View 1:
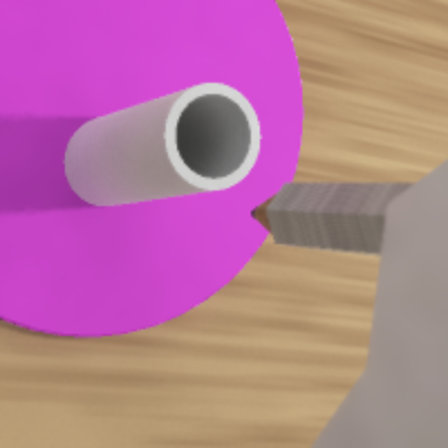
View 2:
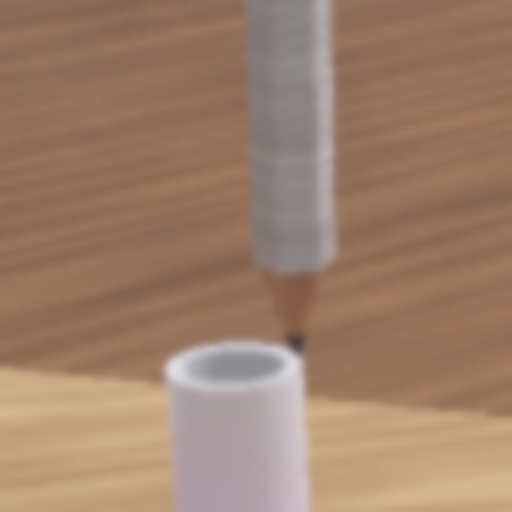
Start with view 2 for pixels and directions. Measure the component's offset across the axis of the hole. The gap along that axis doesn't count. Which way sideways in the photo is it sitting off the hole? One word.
right
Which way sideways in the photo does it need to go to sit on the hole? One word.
left
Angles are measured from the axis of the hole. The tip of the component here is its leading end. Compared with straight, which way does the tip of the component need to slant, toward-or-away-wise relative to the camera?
Toward the camera
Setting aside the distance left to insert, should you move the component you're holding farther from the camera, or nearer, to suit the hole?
Farther
